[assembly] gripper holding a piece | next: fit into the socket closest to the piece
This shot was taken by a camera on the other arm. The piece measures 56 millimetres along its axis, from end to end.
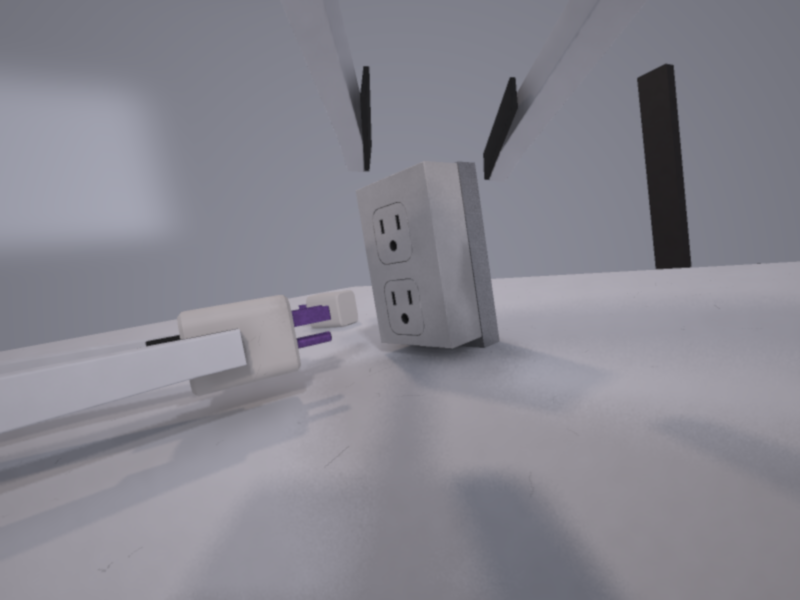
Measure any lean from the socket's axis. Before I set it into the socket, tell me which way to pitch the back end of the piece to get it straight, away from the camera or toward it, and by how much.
Toward the camera by 17°

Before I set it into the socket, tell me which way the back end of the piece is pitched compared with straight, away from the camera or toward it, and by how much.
Away from the camera by 17°

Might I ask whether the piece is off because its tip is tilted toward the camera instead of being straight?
Yes

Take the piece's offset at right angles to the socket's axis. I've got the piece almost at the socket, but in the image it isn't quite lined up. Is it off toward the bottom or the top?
top

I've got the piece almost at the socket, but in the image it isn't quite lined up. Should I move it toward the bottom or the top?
bottom

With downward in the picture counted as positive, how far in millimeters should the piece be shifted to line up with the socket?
+1.9 mm
